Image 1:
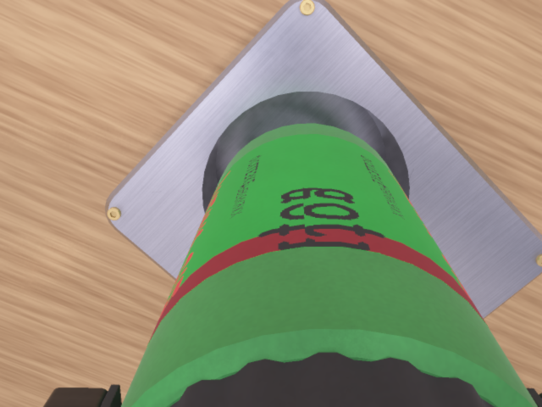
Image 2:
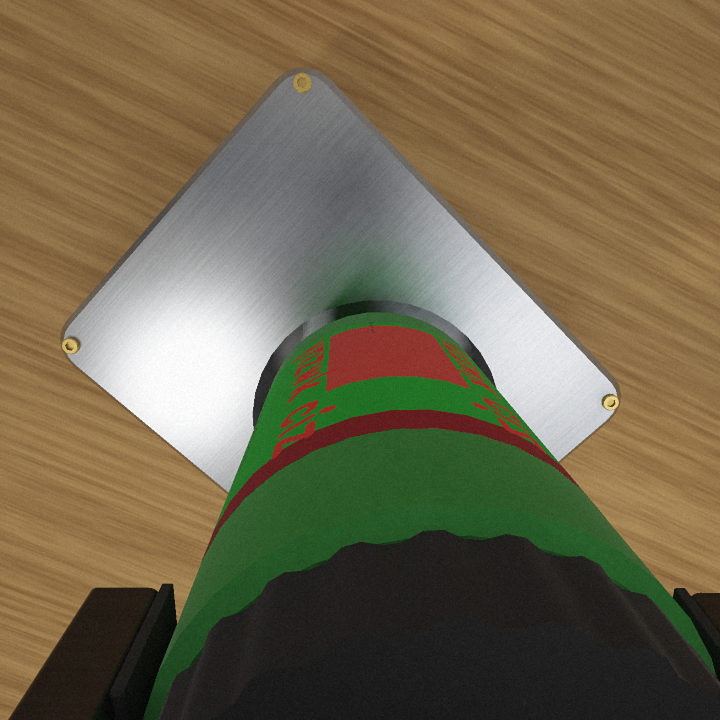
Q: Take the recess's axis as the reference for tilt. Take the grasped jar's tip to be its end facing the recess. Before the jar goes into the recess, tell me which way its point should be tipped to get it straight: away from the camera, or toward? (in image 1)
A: Away
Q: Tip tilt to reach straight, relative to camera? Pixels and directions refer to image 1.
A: 2° away from the camera.
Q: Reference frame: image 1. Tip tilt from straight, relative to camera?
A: 2° toward the camera.
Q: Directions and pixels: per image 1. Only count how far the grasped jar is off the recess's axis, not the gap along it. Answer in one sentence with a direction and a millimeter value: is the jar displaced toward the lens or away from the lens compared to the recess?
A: It is displaced 3.3 mm away from the lens.
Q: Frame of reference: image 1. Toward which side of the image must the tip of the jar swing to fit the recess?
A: Left
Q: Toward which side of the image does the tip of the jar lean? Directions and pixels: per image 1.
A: Right
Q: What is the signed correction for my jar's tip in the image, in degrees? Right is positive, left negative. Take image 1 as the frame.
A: -2°
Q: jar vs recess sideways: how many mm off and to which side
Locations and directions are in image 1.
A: 0.7 mm, left
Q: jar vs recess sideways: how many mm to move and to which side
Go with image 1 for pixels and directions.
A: 0.7 mm, right
